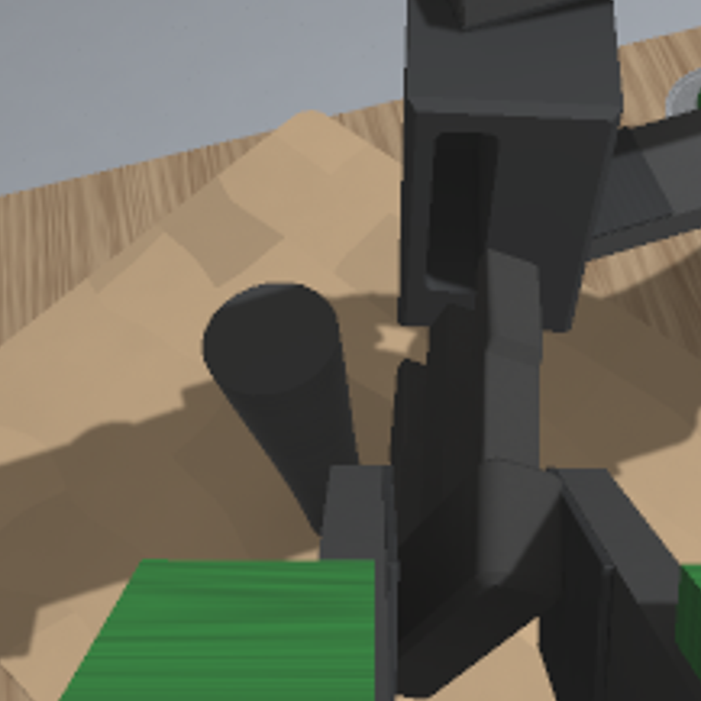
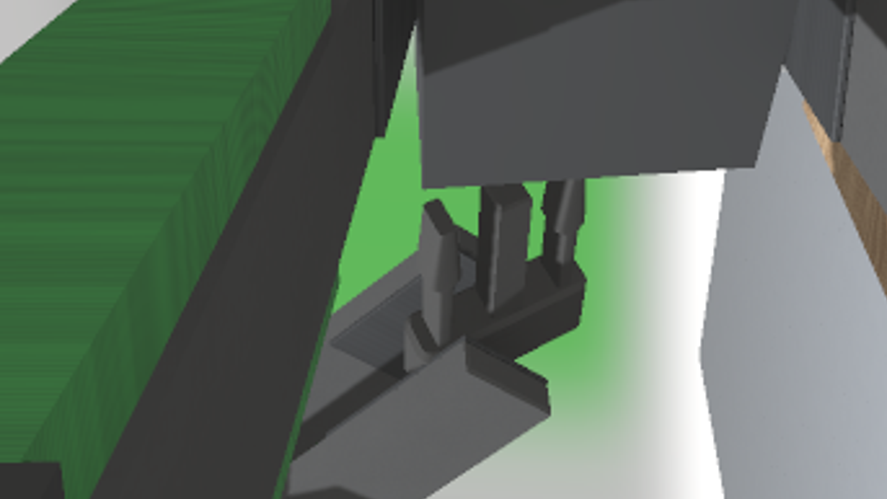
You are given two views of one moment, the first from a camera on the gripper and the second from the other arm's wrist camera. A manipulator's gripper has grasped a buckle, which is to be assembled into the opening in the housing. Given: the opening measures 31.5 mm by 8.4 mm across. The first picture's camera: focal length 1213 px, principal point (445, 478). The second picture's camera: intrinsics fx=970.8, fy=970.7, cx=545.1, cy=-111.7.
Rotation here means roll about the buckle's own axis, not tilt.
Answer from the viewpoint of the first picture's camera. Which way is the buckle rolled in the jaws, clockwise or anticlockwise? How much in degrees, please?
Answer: clockwise, 21.8°
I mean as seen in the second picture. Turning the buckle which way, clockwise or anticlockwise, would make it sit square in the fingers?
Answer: clockwise
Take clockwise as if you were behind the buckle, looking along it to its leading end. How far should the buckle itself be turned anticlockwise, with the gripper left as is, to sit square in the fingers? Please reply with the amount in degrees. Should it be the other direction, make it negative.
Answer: 21.8
